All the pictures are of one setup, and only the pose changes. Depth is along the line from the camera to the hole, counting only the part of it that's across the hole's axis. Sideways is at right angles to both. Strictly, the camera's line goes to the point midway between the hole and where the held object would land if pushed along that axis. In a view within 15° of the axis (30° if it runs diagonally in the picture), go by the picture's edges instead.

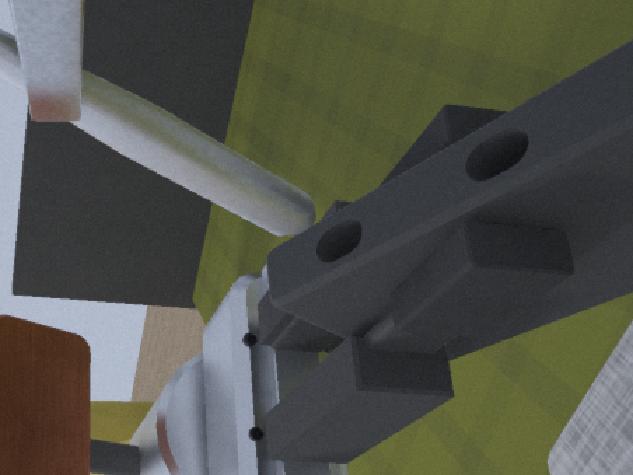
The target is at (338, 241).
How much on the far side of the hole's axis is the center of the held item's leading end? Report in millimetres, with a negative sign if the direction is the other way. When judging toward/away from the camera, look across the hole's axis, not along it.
0.0
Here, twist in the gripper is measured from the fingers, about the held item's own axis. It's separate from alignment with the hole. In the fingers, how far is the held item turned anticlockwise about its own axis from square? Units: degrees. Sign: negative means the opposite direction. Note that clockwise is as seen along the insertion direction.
0
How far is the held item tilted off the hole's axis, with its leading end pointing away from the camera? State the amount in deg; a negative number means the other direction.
0
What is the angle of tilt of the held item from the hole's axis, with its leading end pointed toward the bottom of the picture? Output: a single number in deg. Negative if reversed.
0

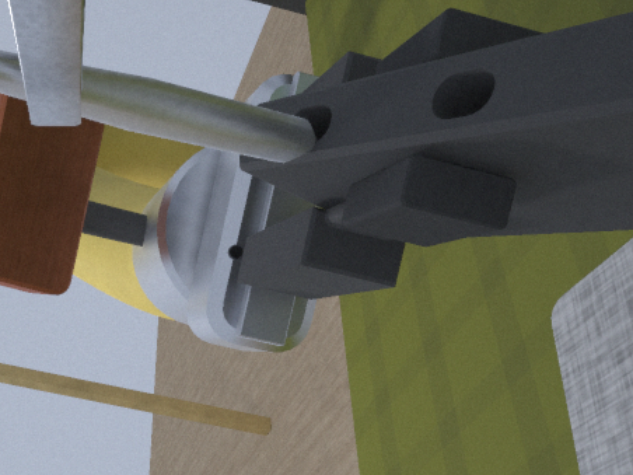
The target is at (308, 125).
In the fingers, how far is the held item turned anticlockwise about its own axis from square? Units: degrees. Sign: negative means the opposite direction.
-7
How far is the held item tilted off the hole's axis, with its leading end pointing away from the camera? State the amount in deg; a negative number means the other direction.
8
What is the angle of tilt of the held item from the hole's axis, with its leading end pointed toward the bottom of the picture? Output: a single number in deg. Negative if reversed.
-9

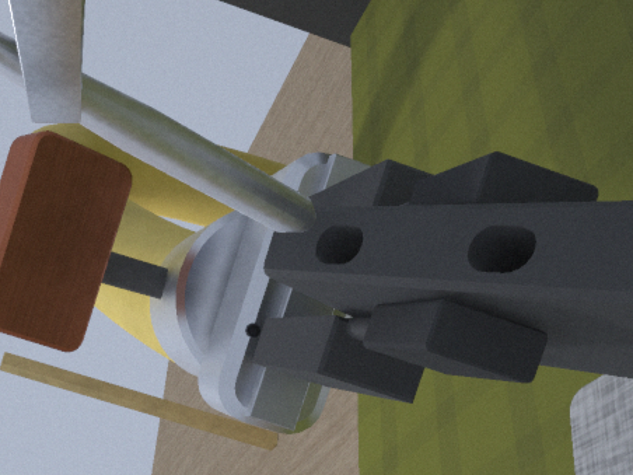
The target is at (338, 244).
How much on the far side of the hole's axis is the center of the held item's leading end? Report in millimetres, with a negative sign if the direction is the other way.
8.0
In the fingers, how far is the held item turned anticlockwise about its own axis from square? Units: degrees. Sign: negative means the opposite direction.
-27
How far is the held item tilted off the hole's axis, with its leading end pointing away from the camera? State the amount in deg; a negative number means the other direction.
0
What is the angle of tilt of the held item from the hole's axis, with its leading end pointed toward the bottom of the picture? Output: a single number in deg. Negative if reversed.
0

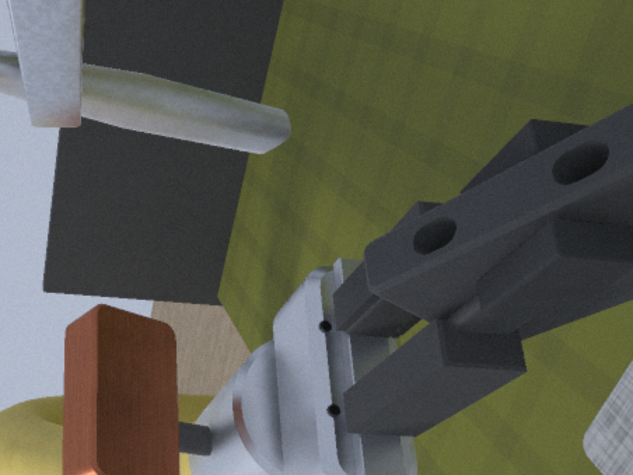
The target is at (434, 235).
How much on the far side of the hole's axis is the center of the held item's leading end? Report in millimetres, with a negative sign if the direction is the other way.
4.6
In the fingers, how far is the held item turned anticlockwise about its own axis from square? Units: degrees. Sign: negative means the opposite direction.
0
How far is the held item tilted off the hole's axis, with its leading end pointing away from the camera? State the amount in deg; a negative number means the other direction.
17
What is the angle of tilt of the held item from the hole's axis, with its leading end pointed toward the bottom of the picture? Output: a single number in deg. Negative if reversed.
-11

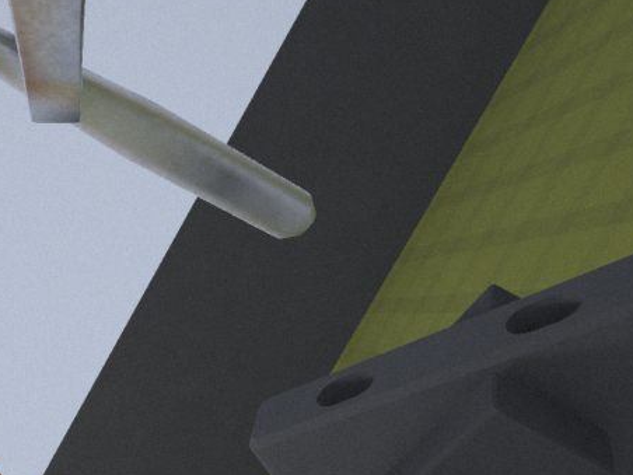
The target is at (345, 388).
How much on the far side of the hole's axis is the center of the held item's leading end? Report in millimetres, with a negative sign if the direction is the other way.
31.7
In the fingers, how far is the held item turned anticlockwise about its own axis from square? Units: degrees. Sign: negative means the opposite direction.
24
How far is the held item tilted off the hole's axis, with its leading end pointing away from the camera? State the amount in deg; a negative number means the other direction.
27
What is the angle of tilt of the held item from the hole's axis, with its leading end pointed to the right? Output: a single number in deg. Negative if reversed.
20

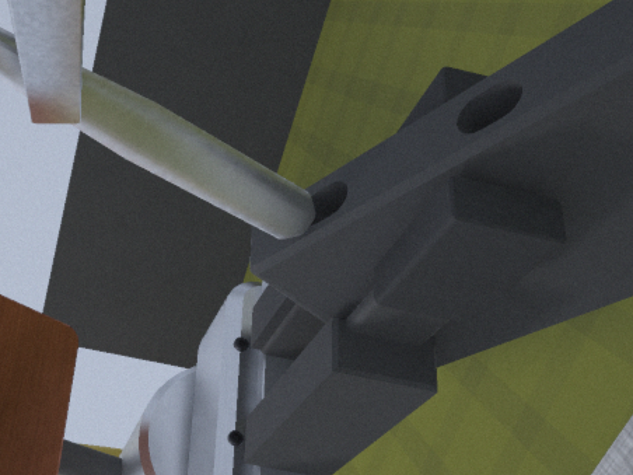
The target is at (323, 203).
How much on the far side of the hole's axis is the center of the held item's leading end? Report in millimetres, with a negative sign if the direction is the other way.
0.7
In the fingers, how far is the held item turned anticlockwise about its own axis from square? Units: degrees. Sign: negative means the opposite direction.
32
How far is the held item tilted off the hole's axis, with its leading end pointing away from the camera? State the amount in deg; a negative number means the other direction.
7
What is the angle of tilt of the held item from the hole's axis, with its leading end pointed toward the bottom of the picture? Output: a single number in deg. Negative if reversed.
-6

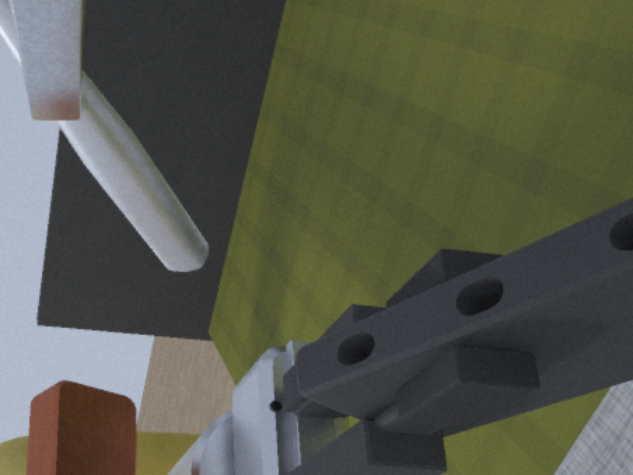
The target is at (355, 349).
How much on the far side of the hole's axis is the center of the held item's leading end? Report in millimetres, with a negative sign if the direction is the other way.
0.8
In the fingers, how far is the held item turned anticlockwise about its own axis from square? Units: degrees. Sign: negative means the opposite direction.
0
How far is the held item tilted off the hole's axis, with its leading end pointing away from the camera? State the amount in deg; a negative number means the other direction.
22
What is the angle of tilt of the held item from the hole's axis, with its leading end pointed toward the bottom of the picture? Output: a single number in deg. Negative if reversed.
15
